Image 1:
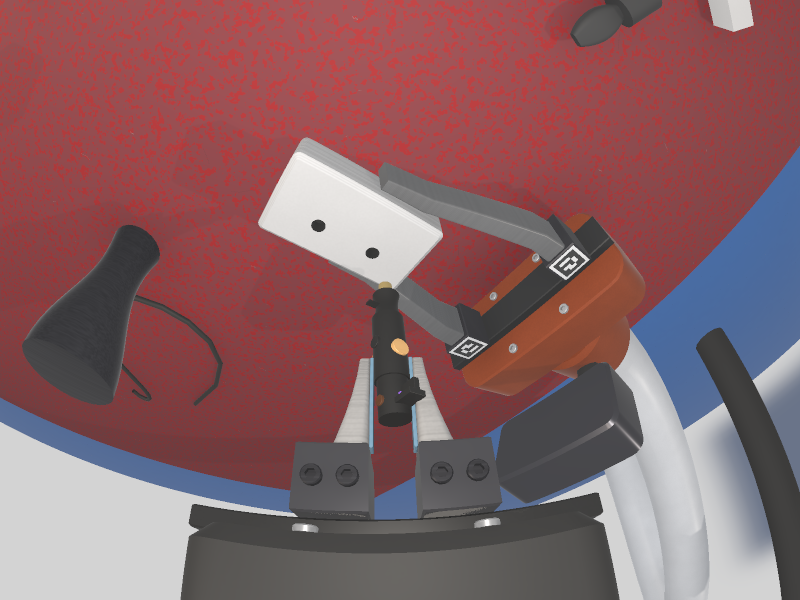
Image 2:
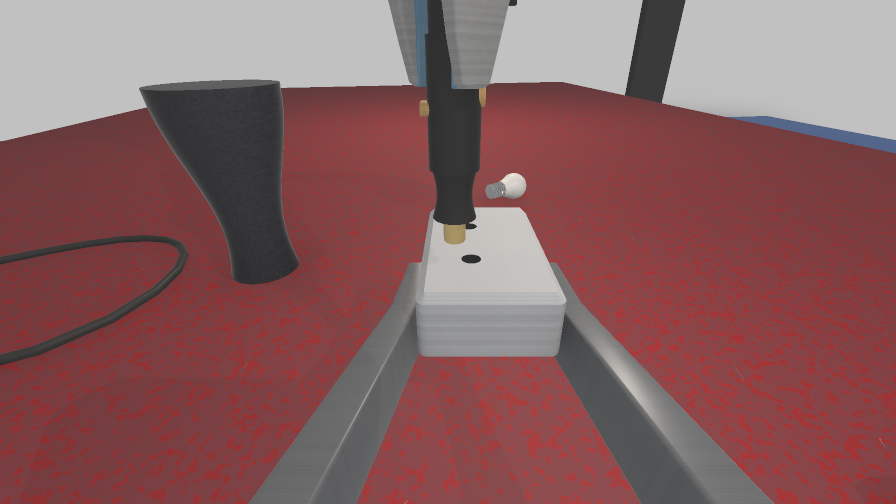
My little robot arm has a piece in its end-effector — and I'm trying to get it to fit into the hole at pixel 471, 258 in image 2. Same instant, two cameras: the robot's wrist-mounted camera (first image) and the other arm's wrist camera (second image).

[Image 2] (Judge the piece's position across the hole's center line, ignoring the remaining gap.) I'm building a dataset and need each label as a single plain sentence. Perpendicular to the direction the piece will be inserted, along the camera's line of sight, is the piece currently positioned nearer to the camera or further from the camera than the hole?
It is positioned nearer to the camera.
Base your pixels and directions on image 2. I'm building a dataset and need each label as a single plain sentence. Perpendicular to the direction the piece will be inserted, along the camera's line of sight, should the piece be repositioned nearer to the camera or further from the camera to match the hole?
It should be repositioned further from the camera.
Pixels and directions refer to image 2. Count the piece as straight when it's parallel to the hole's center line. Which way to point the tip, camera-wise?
Toward the camera.
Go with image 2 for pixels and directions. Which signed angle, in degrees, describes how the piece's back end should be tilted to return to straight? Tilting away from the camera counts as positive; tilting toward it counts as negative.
+2°
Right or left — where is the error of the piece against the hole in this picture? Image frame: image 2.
Left
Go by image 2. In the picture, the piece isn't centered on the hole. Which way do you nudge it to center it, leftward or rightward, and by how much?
Rightward, 4 mm
